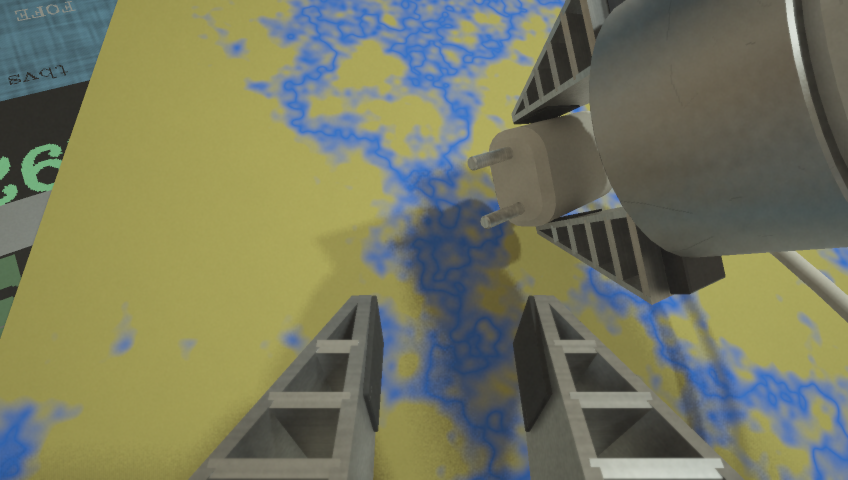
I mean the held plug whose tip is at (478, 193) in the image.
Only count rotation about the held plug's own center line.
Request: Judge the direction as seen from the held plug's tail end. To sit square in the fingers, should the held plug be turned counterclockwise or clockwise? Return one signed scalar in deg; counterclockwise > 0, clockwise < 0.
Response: -8
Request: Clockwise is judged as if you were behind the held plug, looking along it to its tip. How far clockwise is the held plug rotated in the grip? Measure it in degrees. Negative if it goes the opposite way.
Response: -8
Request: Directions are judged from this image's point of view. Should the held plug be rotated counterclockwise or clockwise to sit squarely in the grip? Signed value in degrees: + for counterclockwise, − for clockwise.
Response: +8
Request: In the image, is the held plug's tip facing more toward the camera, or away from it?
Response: toward
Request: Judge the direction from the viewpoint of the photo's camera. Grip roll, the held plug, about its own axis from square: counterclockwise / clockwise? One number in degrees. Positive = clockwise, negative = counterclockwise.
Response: +8
